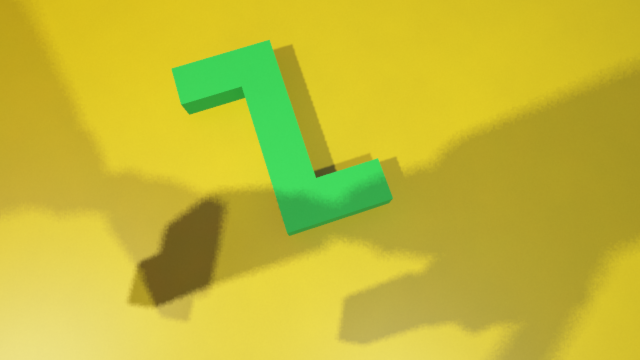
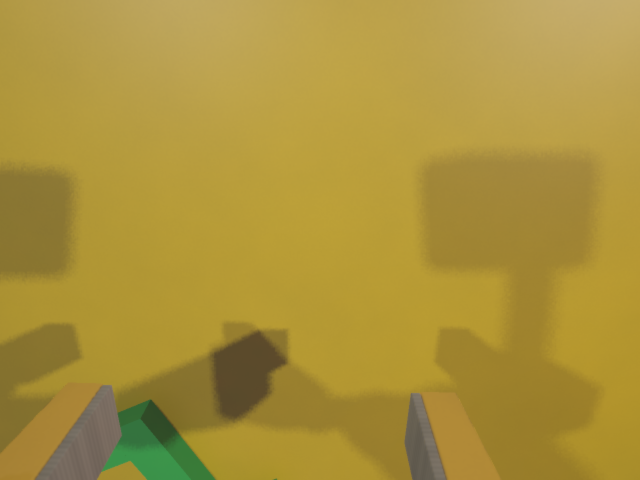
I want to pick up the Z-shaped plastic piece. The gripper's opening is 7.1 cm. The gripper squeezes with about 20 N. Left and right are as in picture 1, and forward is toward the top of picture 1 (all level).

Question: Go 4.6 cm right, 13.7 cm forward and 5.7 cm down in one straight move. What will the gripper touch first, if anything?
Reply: Nothing
